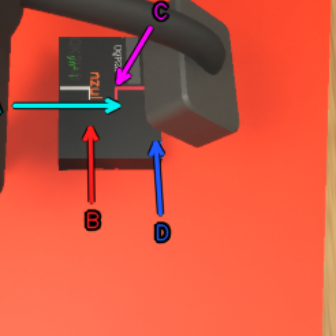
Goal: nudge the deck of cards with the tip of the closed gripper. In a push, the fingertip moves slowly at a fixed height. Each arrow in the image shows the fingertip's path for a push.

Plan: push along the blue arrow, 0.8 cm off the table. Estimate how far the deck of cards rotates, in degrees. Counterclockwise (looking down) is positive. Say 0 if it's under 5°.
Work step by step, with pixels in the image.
The push goes from (160, 213) to (155, 143).
In the image, it goes mostly up.
The center of mass is at (107, 102).
The push's line passes right of the center of mass.
Pushing up, right of the center of mass, turns it counterclockwise.
Answer: 18
